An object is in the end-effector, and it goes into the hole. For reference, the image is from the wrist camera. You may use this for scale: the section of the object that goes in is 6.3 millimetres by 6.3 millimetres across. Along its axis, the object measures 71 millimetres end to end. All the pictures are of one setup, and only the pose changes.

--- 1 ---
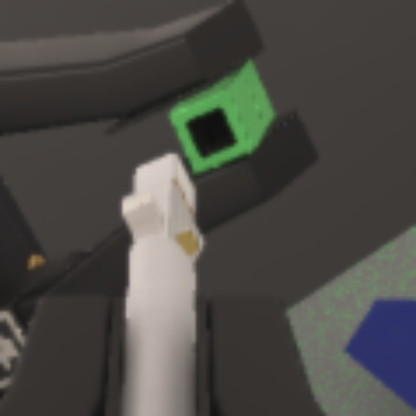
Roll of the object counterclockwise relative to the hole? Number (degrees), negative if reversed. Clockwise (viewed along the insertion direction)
-1
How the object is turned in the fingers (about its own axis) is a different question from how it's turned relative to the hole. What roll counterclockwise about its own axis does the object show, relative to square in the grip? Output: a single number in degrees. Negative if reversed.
25
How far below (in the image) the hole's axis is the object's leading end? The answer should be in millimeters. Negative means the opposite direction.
-1.4
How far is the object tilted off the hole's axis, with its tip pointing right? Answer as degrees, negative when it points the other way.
-11
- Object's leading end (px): (164, 178)

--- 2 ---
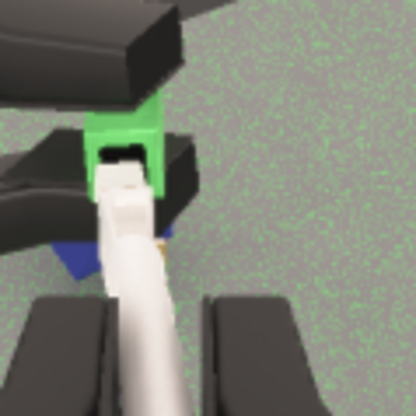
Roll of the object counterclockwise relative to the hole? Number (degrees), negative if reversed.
-3
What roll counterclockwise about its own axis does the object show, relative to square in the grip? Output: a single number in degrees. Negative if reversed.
0
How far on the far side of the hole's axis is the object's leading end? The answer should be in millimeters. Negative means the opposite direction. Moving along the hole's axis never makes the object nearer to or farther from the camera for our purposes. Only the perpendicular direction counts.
1.1
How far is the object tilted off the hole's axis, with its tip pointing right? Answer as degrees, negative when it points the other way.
-6
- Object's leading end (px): (118, 183)

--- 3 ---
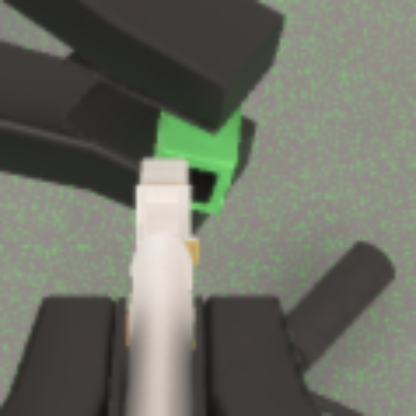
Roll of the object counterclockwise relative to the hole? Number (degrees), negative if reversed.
13
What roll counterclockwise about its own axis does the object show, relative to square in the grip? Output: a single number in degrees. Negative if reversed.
0
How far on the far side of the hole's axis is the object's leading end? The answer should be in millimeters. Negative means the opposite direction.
-1.9
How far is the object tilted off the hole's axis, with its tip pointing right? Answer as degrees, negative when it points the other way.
-3
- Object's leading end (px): (164, 178)

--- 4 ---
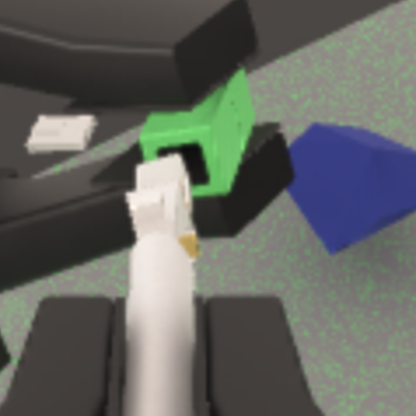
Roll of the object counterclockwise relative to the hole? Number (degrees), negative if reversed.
2
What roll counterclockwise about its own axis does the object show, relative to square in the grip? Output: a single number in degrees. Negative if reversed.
16
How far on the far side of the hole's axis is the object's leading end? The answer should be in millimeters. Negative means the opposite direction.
1.5
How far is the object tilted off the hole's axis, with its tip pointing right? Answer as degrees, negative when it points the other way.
-10
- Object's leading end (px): (164, 178)

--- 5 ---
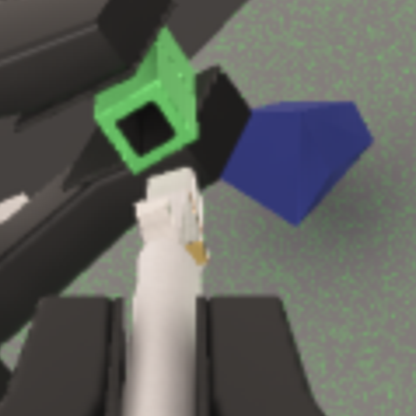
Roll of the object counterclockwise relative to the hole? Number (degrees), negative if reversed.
-14
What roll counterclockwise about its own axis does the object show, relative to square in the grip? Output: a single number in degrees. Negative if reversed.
17
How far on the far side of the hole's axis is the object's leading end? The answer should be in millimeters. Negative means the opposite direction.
6.8
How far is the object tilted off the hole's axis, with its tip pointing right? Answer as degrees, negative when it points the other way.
3
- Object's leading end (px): (175, 192)

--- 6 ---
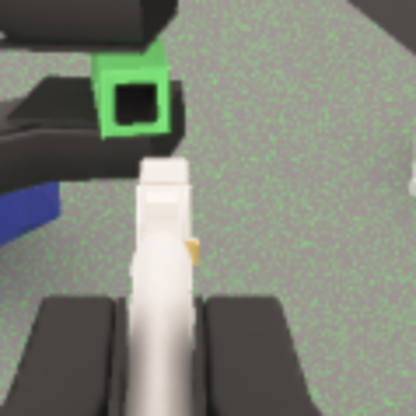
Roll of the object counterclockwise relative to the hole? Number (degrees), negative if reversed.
0
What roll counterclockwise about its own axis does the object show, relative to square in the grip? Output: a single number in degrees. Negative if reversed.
0
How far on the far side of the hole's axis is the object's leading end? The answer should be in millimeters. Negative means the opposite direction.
2.3
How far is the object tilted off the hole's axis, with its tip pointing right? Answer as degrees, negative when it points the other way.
7
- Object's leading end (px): (164, 178)

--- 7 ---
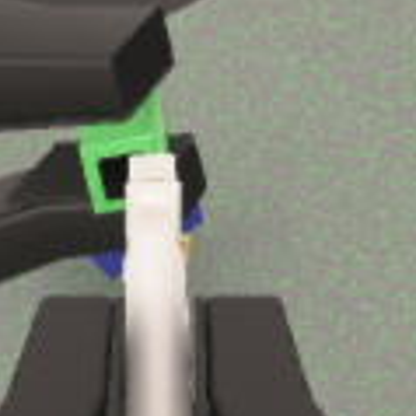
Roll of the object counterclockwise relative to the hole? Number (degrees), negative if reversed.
-10
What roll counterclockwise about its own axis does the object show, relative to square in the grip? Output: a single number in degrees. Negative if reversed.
0
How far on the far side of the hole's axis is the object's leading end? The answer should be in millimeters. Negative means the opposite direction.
-0.6
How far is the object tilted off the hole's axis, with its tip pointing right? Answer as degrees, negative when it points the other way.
0
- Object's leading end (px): (151, 174)
